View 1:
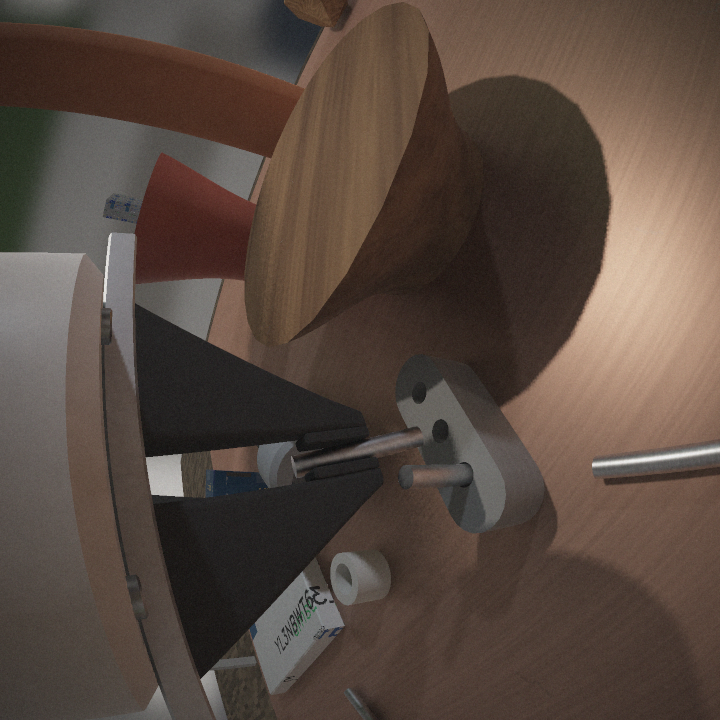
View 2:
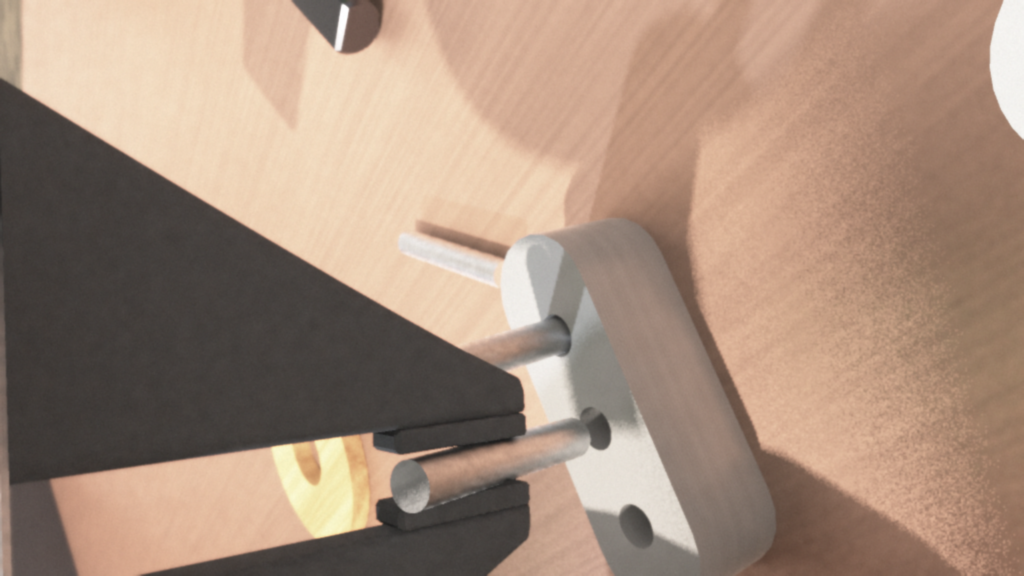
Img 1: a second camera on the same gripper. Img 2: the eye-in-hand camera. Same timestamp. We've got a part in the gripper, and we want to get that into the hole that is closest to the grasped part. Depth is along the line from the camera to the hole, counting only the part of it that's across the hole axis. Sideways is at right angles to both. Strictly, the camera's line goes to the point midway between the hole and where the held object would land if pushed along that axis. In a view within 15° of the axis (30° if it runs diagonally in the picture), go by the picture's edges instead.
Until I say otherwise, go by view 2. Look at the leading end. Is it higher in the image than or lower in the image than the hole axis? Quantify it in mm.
Higher, 0.1 mm
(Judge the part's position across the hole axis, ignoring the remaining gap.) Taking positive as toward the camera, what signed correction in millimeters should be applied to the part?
-1.9 mm
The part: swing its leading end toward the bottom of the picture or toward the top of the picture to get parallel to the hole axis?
Up
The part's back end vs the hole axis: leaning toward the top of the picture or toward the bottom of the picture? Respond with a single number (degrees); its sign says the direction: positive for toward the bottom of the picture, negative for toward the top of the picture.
-3
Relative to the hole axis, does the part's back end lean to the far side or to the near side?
Near side
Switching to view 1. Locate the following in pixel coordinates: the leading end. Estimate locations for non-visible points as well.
(418, 436)
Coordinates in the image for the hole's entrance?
(440, 431)
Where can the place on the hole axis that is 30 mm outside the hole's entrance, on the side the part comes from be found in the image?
(315, 422)
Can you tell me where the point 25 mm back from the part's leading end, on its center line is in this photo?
(304, 464)
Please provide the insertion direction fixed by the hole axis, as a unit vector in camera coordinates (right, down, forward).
[0.84, 0.14, 0.53]
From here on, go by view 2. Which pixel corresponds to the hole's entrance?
(595, 428)
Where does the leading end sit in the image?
(572, 437)
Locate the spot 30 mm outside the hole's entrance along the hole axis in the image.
(368, 523)
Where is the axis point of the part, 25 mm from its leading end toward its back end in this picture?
(425, 481)
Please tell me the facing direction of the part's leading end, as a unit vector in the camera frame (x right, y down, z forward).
[0.57, 0.00, 0.82]
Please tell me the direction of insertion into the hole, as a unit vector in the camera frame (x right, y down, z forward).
[0.78, -0.19, 0.60]
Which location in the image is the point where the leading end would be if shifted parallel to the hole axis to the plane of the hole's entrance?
(604, 424)
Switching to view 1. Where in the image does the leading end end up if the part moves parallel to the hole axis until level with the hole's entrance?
(435, 437)
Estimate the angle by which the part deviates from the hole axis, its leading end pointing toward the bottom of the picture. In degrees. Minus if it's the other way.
-16
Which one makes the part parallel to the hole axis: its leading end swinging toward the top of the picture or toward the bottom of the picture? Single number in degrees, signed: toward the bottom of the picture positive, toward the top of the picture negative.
16
